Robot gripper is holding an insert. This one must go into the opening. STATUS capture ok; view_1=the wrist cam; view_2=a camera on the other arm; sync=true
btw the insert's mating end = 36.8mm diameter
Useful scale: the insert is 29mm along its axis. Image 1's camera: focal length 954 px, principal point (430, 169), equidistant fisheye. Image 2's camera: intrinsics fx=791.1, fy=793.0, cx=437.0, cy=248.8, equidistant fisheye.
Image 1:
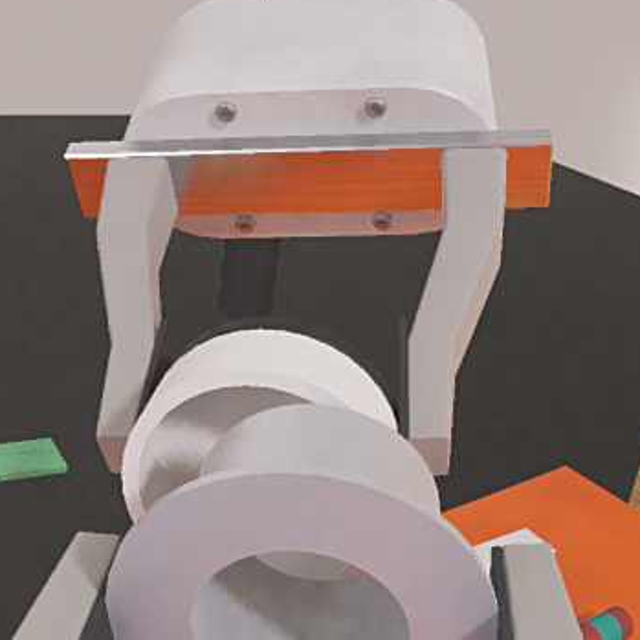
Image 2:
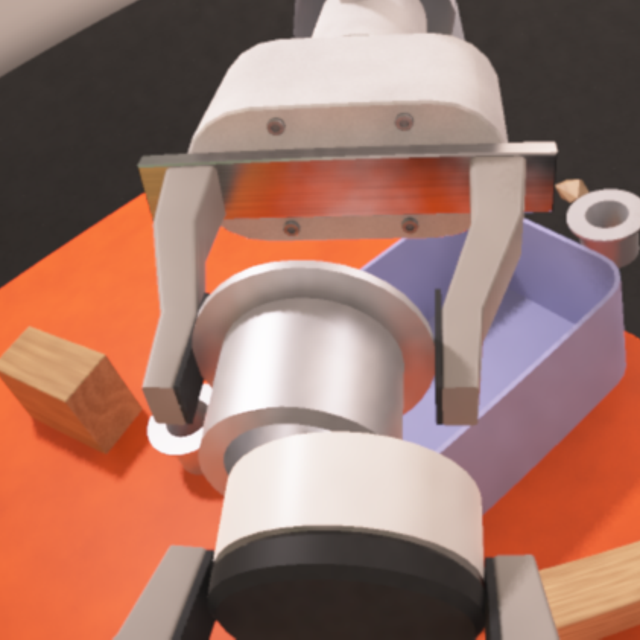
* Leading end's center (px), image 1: (316, 510)
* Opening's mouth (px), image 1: (257, 496)
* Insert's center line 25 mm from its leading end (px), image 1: (302, 616)
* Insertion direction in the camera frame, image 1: [-0.01, -0.20, 0.98]
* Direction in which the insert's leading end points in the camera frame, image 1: [-0.03, -0.24, 0.97]
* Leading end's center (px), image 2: (299, 471)
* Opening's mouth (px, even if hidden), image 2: (353, 504)
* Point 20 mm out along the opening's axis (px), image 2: (360, 413)
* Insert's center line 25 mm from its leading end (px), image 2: (312, 367)
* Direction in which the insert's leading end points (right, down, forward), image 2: [0.01, 0.63, -0.77]
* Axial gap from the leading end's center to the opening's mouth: 5.9 mm
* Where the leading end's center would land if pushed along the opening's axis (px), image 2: (295, 499)
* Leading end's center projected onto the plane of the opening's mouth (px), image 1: (320, 490)
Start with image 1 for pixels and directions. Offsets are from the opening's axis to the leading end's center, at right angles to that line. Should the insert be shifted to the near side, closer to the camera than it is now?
No
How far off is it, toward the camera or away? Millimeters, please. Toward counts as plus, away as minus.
+4.0 mm
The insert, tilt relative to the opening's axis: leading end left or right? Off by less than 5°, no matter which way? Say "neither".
neither
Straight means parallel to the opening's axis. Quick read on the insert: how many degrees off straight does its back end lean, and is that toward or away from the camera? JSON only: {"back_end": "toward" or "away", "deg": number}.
{"back_end": "away", "deg": 2}
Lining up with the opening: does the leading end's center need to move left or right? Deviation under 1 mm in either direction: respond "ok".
Left
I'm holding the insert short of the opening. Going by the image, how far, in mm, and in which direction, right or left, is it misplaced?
9.3 mm, right
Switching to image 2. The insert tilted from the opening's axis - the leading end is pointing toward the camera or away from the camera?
Toward
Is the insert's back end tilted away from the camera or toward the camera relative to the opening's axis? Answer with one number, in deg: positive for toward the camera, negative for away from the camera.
-2
